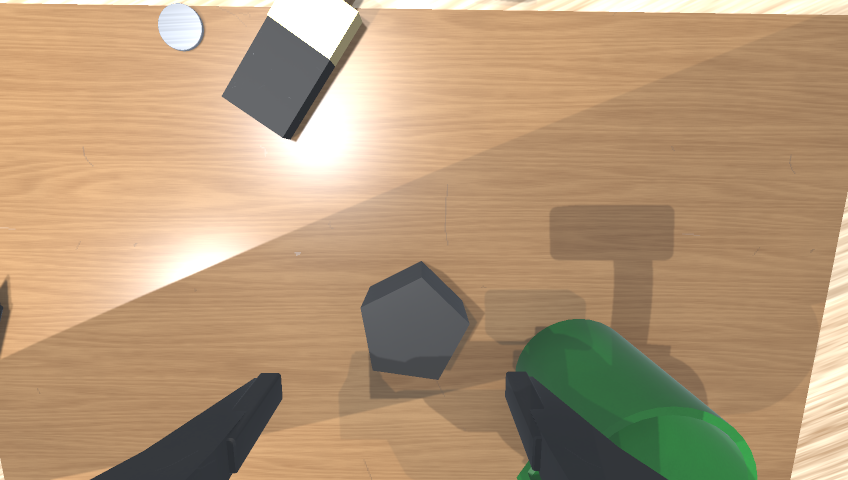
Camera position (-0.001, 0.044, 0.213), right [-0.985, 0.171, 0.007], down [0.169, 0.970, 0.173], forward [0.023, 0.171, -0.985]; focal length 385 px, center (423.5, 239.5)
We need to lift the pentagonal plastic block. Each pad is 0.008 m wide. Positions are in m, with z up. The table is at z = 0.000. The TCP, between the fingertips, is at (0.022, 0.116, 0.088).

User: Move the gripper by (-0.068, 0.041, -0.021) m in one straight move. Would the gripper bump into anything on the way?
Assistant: Yes.
